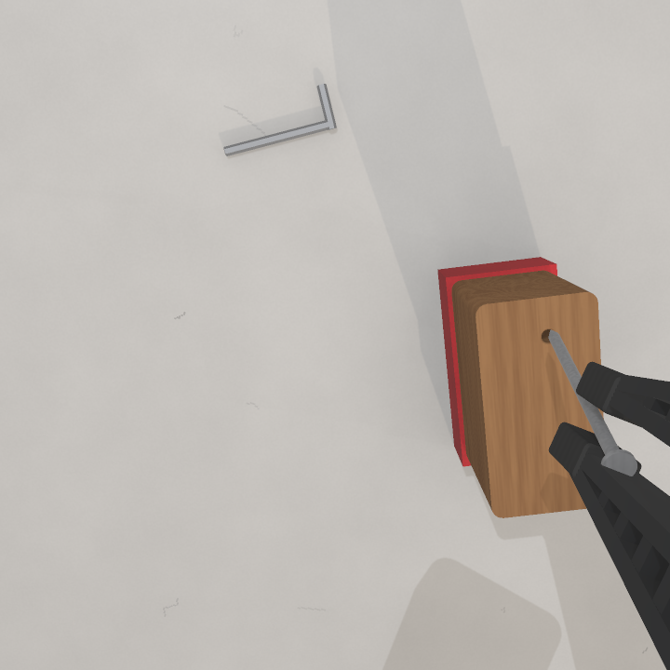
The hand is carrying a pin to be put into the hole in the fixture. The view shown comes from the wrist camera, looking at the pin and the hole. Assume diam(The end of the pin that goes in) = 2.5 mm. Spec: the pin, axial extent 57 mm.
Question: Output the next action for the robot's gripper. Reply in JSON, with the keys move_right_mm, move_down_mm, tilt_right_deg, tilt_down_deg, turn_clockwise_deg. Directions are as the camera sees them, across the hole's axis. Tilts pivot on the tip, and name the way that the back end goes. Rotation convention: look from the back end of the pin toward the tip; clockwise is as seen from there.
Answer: {"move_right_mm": 4.1, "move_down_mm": 4.9, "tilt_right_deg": 4, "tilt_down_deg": -11, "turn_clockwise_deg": 0}
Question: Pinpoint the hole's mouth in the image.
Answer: (548, 336)
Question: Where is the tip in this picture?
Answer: (550, 330)
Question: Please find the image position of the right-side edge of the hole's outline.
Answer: (555, 336)
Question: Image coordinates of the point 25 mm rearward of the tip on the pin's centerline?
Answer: (575, 378)
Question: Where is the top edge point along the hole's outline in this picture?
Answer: (549, 329)
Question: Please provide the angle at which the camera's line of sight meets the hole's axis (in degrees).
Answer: 20
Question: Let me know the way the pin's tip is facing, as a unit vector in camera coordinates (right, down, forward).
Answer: [0.07, -0.40, 0.92]
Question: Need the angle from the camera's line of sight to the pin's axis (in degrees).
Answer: 26
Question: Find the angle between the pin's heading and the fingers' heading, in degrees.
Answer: 15
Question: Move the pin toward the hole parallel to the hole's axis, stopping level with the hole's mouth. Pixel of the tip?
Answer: (533, 317)
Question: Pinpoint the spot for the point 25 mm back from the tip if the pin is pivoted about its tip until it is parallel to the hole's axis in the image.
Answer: (585, 357)
